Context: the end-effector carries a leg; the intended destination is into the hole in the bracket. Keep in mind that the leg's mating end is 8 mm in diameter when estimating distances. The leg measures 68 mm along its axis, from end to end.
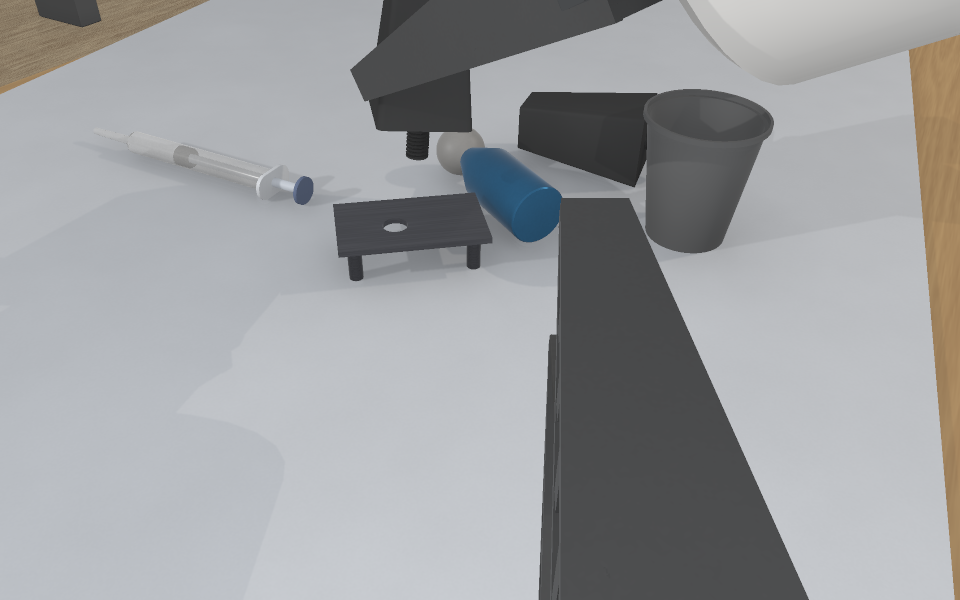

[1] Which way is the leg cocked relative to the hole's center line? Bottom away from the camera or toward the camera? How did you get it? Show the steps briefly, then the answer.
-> Bottom at (416, 156)
50 mm back along its center line: (424, 4)
If it were straight, that would be at (412, 7)
The difference has a component of 4.4 px away from the camera
At about 1.03 px/mm, that's 4.4 / 1.03 = 4.3 mm
Its tail end leans asin(4.3 / 50) = 5° that way, so its bottom points toward the camera
Answer: toward
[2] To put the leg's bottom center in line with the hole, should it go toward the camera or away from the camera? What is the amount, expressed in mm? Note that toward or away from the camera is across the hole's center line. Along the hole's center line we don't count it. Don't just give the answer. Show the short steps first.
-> Bottom at (416, 156), hole at (395, 225)
Gap along the axis ≈ 22.8 mm
Pushed straight in, it lands at (418, 213)
Its miss has a component of 10.6 px away from the camera
Scale that way ≈ 1.48 px/mm
Offset = 10.6 / 1.48 = 7.2 mm
Answer: 7.2 mm toward
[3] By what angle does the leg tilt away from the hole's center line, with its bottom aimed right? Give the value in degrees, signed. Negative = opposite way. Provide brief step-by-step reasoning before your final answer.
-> Bottom at (416, 156)
50 mm back along its center line: (424, 4)
If it were straight, that would be at (412, 7)
The difference has a component of 13.1 px right
At about 3.27 px/mm, that's 13.1 / 3.27 = 4.0 mm
Its tail end leans asin(4.0 / 50) = 5° that way, so its bottom points left
Answer: -5
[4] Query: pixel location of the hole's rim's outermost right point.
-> (408, 224)
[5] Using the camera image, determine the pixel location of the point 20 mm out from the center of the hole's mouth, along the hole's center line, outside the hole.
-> (392, 174)
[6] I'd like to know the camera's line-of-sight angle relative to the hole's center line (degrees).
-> 58
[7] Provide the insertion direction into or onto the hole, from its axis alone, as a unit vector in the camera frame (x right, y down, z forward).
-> [-0.02, 0.80, 0.61]
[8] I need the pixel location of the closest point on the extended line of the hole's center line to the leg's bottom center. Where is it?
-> (392, 166)
